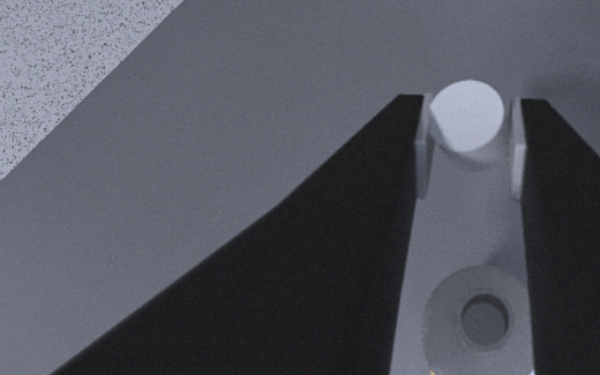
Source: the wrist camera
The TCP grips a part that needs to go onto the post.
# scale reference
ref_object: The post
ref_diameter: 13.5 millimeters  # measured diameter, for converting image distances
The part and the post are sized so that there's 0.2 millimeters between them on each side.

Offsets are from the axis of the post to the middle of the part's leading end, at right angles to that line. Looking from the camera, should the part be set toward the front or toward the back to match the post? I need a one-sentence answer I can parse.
It should be set toward the front.

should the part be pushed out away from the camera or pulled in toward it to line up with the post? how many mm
pulled in toward the camera, 40.7 mm

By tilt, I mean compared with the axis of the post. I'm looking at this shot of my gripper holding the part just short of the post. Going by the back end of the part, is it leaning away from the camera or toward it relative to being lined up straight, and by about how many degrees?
Toward the camera, 5.2°

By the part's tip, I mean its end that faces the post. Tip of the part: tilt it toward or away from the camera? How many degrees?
Toward, 5.2°

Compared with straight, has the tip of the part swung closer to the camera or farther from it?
farther

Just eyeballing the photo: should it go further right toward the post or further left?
It should go further right.

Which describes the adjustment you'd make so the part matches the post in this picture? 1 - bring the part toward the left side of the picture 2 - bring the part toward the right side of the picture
2

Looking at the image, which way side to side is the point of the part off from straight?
Right

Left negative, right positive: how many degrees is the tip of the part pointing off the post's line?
13.2°

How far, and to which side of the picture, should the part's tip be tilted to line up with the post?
13.2° to the left
